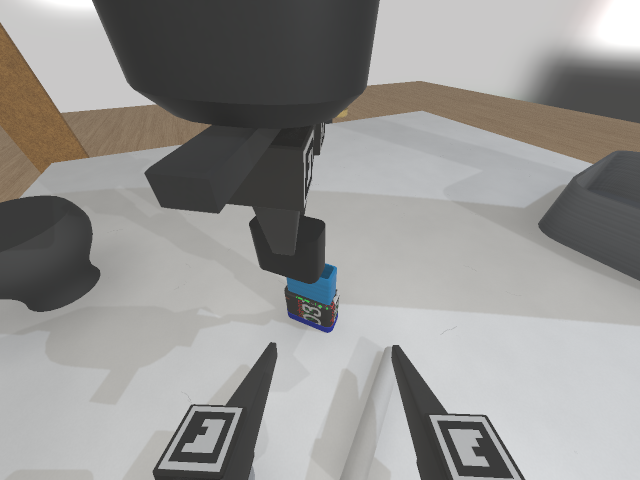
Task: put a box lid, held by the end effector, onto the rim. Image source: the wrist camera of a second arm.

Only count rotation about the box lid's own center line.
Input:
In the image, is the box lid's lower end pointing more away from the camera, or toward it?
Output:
away

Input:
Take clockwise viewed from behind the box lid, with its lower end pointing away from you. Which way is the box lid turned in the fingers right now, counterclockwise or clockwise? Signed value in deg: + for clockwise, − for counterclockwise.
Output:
15
